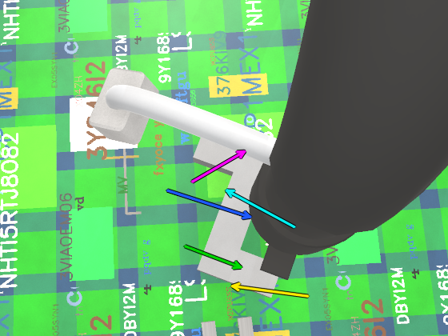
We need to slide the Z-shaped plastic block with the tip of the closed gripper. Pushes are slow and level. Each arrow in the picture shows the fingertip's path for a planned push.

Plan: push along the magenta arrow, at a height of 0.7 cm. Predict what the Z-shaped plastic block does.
It slides, and turns clockwise by about 25° (seen from above).

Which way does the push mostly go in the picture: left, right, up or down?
right

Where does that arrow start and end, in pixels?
From (192, 181) to (244, 151)
